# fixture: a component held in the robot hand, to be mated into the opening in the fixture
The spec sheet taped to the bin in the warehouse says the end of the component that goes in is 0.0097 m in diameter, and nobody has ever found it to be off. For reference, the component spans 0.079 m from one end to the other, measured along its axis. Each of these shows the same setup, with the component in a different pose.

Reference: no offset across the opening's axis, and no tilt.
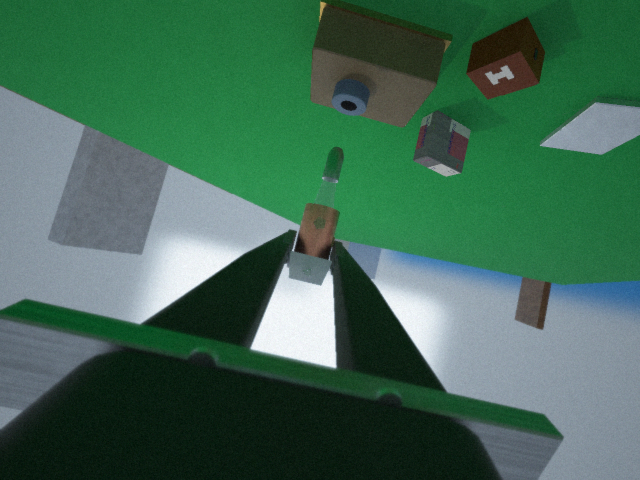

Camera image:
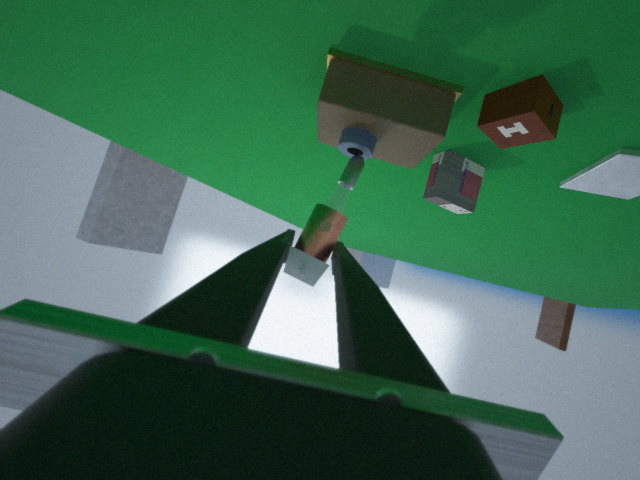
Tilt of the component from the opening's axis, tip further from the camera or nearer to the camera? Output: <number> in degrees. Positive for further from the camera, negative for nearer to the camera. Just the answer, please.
1
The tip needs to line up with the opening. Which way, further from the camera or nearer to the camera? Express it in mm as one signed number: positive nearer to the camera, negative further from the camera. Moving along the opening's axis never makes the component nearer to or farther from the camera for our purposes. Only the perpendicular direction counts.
1.0
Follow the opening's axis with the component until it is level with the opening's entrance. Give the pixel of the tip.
(360, 153)
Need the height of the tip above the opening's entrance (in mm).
2.1 mm

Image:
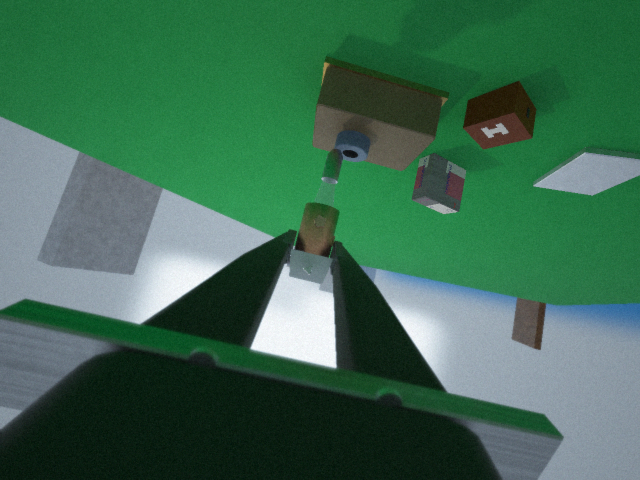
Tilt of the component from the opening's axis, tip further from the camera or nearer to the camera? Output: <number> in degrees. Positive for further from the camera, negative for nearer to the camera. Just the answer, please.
0
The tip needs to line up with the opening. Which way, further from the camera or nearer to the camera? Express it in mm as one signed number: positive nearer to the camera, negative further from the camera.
-3.5
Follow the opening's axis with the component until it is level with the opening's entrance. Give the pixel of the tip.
(337, 147)
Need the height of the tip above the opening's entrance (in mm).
2.1 mm
